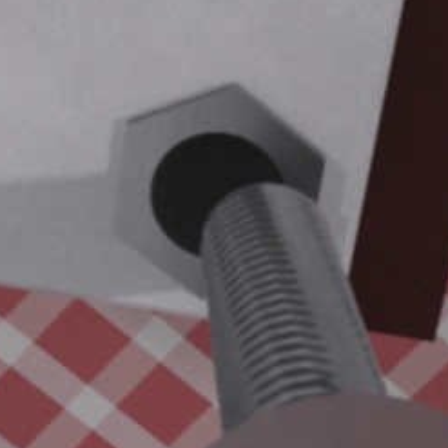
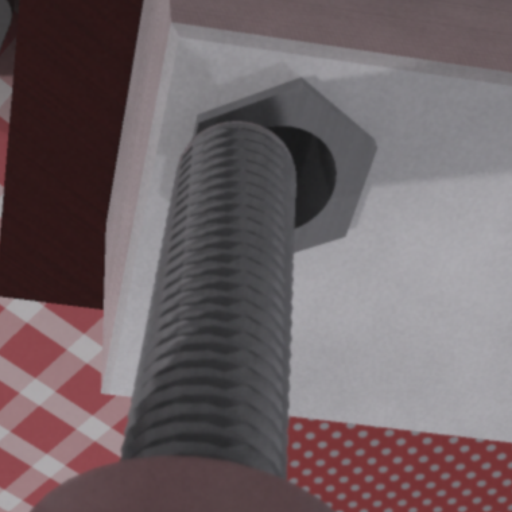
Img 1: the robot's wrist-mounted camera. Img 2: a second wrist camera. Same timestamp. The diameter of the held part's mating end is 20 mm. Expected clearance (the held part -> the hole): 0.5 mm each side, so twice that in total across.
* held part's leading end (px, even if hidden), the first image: (265, 241)
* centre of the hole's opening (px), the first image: (217, 197)
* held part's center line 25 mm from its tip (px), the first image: (281, 308)
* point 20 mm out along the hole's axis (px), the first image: (207, 244)
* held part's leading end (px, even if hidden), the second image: (235, 174)
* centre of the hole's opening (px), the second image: (275, 182)
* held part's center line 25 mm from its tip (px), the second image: (226, 258)
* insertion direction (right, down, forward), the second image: [0.02, -0.70, 0.72]
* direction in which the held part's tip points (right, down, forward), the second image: [0.15, -0.69, 0.71]
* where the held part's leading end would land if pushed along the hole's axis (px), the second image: (233, 156)
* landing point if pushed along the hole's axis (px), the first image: (266, 228)
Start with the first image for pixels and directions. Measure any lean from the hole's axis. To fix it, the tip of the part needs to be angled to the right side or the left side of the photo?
It needs to be angled to the right side.
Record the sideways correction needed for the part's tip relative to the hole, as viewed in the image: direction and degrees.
Right, 7°
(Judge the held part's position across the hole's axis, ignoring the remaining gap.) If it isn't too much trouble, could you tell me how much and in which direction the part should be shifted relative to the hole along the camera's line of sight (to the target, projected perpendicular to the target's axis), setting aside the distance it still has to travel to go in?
4 mm toward the camera
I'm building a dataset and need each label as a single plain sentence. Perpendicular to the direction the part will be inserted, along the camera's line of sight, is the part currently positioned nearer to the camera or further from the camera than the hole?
It is positioned further from the camera.
